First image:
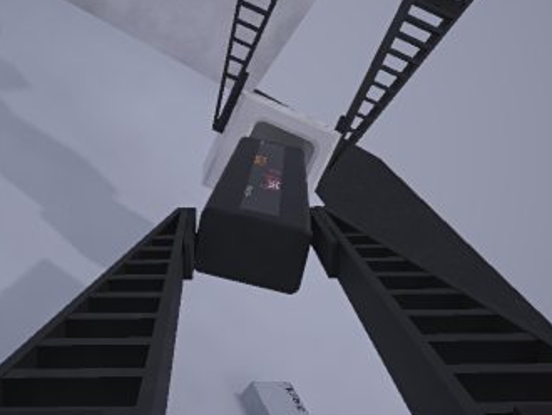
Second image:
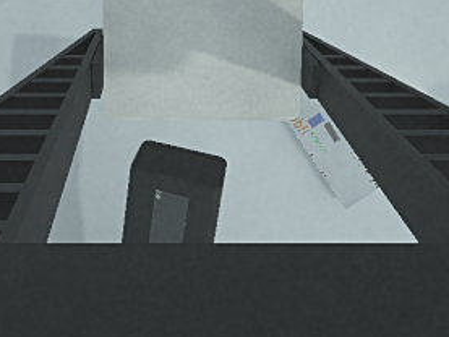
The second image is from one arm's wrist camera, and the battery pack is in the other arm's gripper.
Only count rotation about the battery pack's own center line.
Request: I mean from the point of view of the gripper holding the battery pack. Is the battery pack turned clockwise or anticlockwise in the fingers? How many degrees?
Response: Clockwise, 11 degrees
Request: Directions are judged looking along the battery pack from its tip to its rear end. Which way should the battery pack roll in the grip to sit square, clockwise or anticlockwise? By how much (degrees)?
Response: Clockwise, 11 degrees
